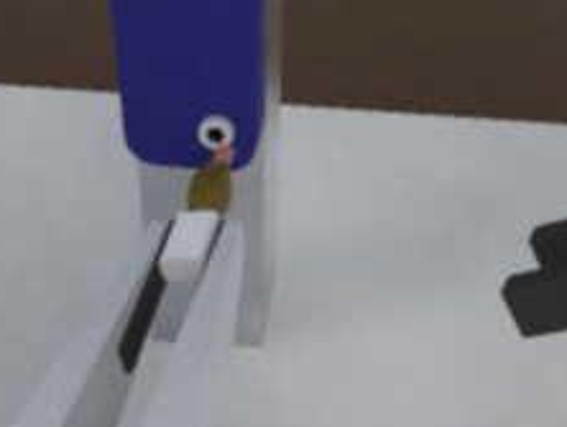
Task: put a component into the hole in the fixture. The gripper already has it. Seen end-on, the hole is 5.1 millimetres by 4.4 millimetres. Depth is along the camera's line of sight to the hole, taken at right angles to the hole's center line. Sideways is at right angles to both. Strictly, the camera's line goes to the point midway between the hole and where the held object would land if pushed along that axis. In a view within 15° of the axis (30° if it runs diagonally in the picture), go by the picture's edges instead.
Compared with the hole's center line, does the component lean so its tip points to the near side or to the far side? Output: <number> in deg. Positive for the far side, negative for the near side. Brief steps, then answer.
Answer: If it were straight, the component would be seen about 32° from end-on
It's seen about 36° from end-on
Its back end leans 36 - 32 = 4° to the far side, so its tip points to the near side
So: -4

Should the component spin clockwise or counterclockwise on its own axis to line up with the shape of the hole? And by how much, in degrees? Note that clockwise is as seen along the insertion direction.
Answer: Hard to tell from this view: somewhere between 26° clockwise and 14° counterclockwise. A closer look or another angle would help.

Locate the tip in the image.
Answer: (225, 150)

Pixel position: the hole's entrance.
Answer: (215, 135)

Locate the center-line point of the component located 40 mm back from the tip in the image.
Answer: (187, 255)

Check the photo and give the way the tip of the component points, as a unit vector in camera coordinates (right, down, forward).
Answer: [0.01, -0.58, 0.81]

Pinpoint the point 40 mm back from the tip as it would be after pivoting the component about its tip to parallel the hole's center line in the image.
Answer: (192, 247)
